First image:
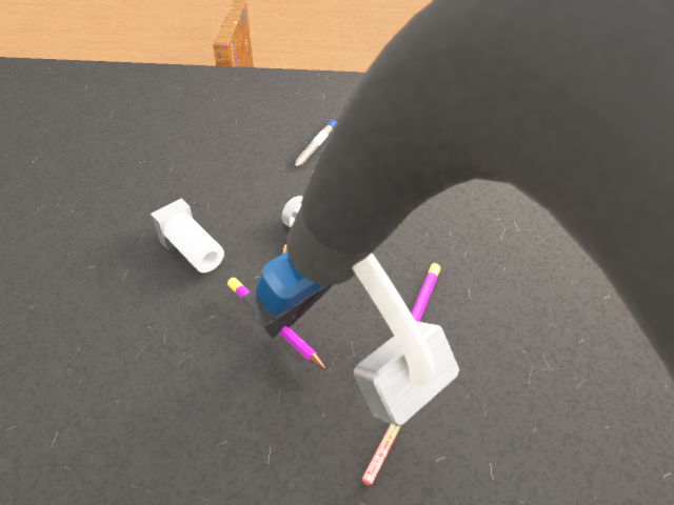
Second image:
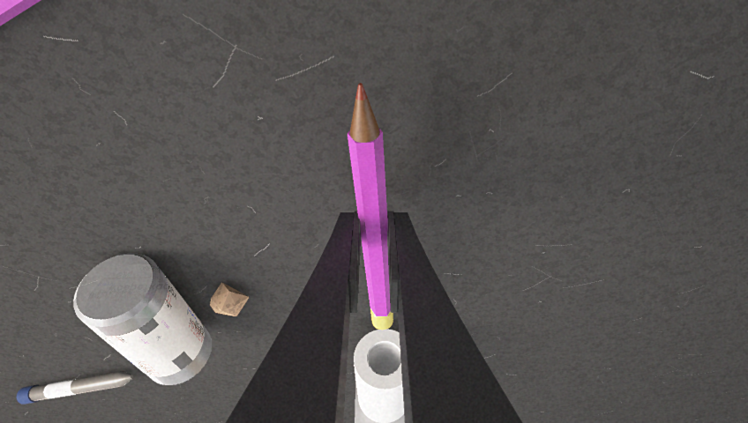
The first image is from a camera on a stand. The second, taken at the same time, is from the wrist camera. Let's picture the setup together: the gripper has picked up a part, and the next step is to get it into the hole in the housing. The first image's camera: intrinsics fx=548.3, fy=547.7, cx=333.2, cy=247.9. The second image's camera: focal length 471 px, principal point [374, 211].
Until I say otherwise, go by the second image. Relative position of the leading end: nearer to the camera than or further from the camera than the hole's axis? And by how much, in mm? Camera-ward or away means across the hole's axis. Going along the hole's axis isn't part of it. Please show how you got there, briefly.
The second image: leading end at [382, 321], hole at [384, 357]
The first image: leading end at [230, 281], hole at [210, 259]
Let g be the gap along the axis, d the offset away from the second image's camera, and s the offset to the right in the second image
s ≈ -1.0 mm
In the second image it looks 15.7 mm out along the axis: 0.37 g + 0.93 d + 0.01 s = 15.7
In the first image it looks 27.8 mm out along the axis: 0.78 g + 0.58 d - 0.23 s = 27.8
Solving: g = 32.4 mm, d = 4.0 mm
Final answer: further, 4.0 mm
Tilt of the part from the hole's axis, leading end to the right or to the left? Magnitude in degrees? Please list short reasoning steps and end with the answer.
Leading end at [382, 321]
50 mm back along its center line: [376, 258]
If it were straight, that would be at [382, 259]
The difference has a component of 6.0 px to the left
At about 2.74 px/mm, that's 6.0 / 2.74 = 2.2 mm
Its rear end leans asin(2.2 / 50) = 3° that way, so its leading end points to the right
Final answer: right, 3 degrees
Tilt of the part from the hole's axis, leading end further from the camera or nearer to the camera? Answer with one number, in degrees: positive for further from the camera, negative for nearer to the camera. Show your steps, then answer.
If it were straight, the part would be seen about 26° from end-on
It's seen about 26° from end-on
Its rear end leans 26 - 26 = 0°
Final answer: 0
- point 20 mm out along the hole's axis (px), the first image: [222, 271]
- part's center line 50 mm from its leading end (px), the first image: [265, 313]
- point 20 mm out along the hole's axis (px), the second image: [384, 341]
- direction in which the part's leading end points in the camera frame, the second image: [0.06, 0.63, 0.77]
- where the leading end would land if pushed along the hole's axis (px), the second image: [382, 349]
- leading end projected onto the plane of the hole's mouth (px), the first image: [211, 261]
